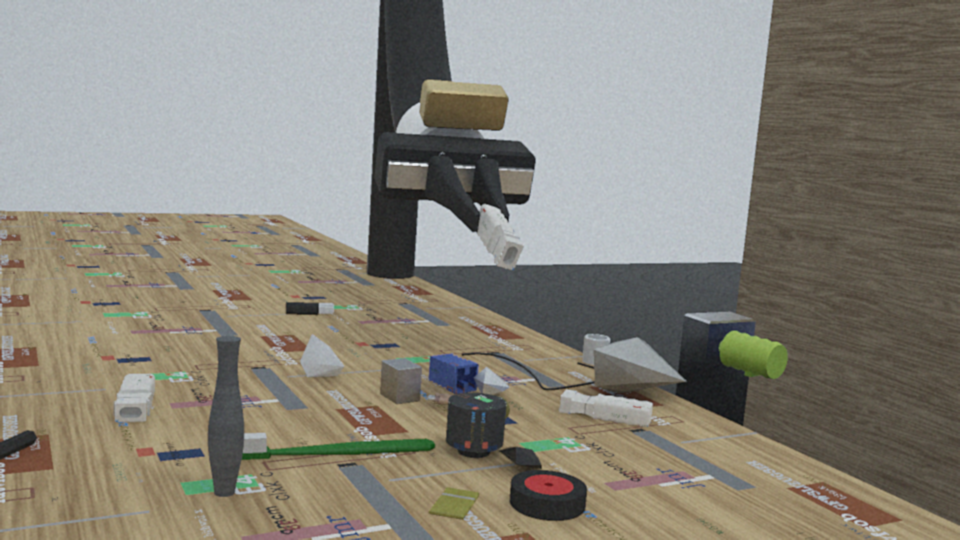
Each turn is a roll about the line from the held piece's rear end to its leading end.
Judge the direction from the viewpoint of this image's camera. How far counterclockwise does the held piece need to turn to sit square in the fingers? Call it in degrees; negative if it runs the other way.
+15

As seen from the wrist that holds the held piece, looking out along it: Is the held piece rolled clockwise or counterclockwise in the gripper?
counterclockwise
